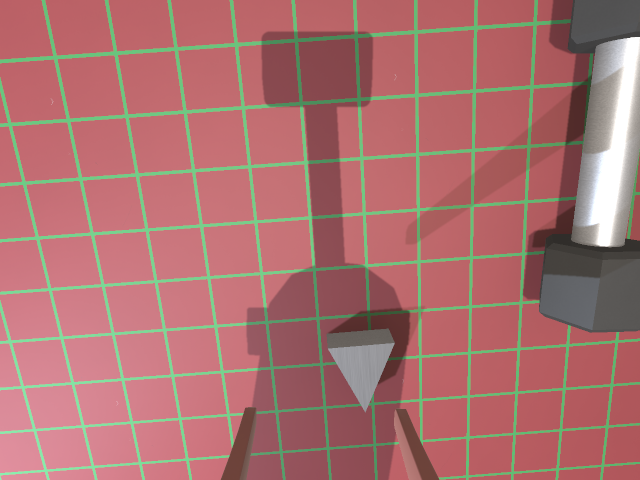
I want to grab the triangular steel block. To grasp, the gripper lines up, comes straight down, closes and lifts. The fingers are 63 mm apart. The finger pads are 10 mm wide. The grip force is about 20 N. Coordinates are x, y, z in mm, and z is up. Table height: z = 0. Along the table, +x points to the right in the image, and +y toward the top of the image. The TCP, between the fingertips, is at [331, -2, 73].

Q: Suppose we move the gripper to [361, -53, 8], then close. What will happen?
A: The fingers miss it, and close on air.

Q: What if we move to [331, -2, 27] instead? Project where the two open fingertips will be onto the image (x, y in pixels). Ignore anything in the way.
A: [267, 361] and [377, 362]

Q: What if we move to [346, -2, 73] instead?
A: [289, 414] and [426, 415]
